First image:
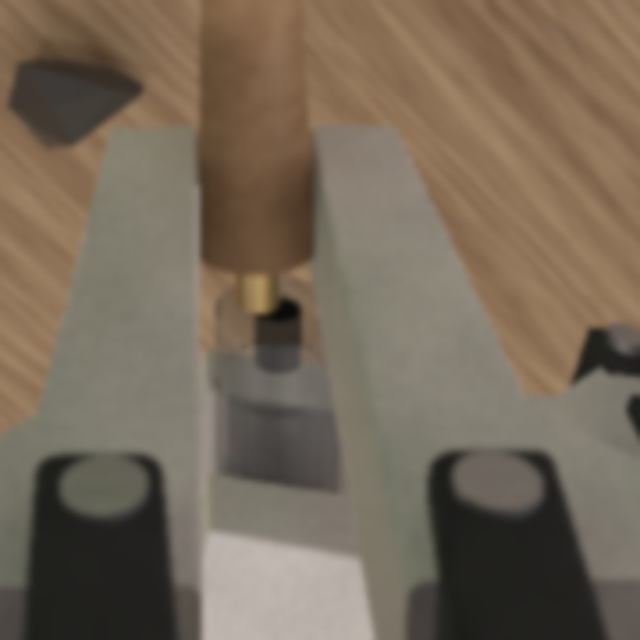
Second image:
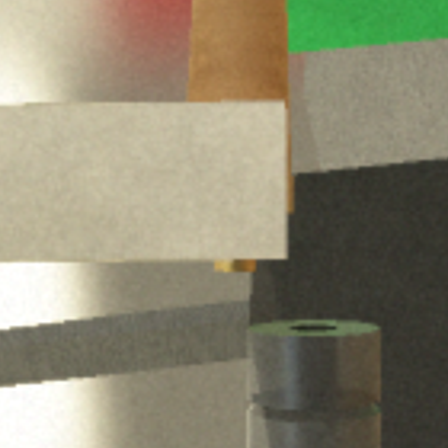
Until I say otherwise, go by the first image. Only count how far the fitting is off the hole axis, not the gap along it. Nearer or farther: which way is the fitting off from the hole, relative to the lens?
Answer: Nearer
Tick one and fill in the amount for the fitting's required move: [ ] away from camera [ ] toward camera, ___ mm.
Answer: Away from camera, 7.4 mm
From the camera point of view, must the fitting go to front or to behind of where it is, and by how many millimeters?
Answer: To behind, 7.4 mm
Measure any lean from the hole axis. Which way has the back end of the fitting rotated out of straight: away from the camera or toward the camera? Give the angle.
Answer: Away from the camera, 2°
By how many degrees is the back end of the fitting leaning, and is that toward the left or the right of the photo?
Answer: 2°, toward the left.
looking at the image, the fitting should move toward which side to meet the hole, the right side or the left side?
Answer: the right side
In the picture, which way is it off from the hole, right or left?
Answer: left
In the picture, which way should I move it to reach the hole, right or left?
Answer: right
